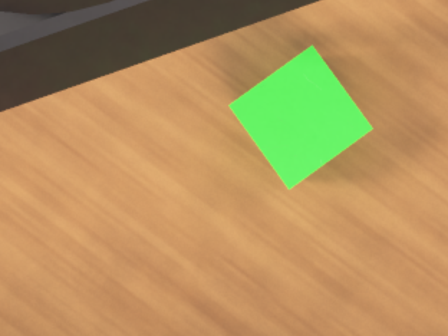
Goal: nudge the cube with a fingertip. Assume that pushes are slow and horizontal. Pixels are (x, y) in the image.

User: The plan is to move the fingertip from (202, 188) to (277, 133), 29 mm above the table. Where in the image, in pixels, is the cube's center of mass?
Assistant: (300, 117)

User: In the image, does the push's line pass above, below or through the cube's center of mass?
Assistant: Through it

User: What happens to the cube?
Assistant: It slides along with almost no turn.
